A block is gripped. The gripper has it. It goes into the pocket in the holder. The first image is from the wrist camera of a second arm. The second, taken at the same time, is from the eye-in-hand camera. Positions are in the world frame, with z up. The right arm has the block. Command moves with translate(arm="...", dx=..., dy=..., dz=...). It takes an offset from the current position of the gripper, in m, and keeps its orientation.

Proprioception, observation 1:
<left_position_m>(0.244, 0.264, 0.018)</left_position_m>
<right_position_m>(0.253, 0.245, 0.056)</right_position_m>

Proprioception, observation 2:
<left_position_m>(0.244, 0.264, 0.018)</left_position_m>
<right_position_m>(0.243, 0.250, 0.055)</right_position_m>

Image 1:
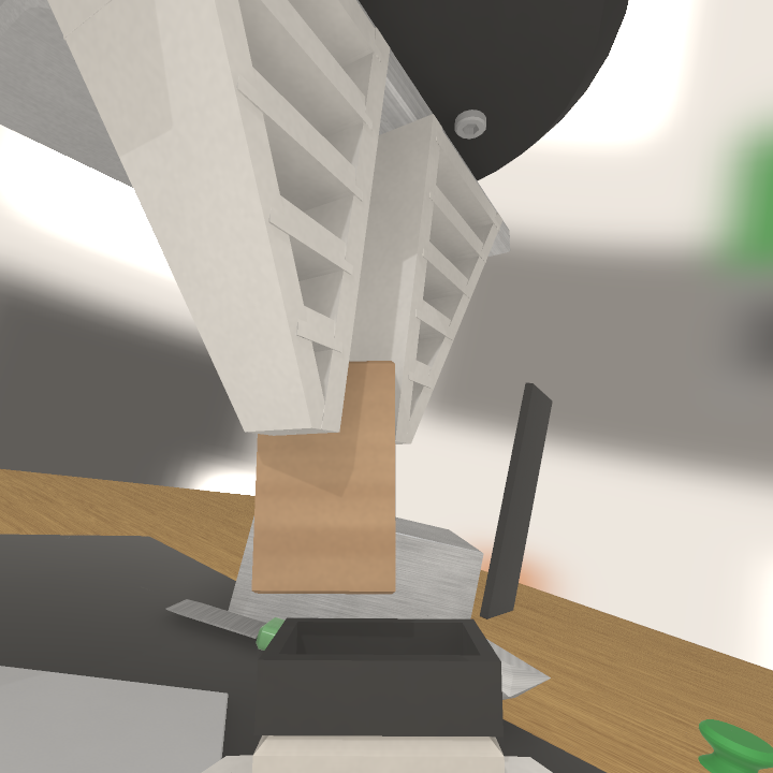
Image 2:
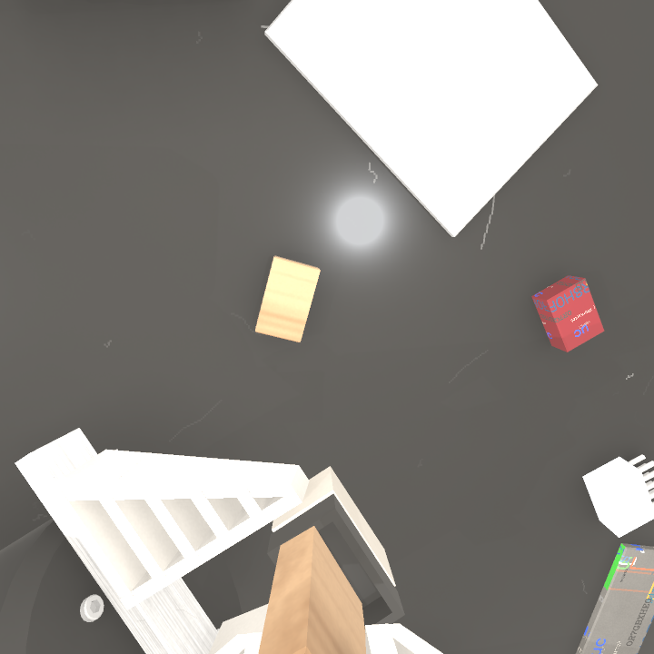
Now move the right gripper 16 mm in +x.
translate(arm="right", dx=0.016, dy=0.000, dz=0.000)
